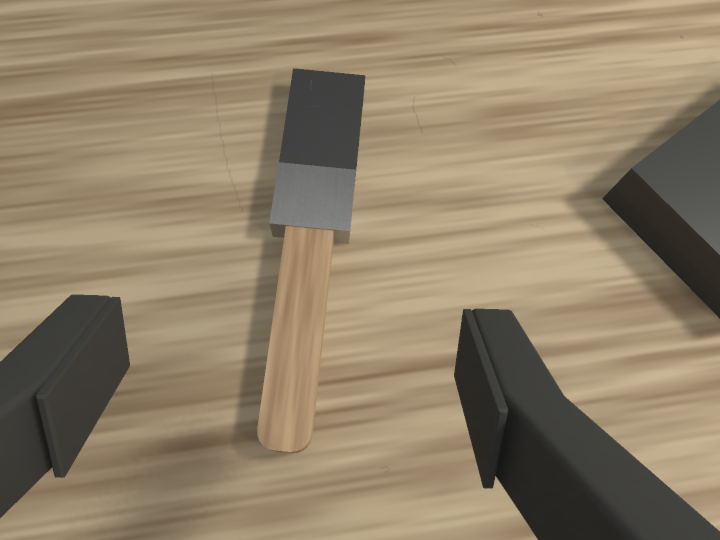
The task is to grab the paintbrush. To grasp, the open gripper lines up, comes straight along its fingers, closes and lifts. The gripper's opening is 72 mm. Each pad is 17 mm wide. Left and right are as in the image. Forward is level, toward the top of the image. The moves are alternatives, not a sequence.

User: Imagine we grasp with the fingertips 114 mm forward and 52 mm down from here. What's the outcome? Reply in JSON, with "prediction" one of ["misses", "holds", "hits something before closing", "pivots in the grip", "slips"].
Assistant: {"prediction": "misses"}

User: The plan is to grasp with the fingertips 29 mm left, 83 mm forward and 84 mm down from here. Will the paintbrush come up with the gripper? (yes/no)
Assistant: no

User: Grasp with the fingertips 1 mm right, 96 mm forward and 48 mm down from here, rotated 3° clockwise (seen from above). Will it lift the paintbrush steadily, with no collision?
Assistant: No

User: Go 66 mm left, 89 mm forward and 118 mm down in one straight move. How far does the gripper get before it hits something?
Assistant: About 100 mm

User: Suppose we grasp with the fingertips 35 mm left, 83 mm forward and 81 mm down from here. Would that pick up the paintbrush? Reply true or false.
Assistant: false

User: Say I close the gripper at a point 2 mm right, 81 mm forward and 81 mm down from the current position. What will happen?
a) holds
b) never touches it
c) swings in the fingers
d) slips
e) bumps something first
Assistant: a

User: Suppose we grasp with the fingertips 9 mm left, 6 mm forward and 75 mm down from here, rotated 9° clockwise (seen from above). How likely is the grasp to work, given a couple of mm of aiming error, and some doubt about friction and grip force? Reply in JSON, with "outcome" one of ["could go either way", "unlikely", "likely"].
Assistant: {"outcome": "could go either way"}

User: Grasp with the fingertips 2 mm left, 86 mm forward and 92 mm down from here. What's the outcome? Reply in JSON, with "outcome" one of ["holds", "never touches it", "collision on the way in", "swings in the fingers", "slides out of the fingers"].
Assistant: {"outcome": "collision on the way in"}

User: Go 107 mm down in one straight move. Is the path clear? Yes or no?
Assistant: No
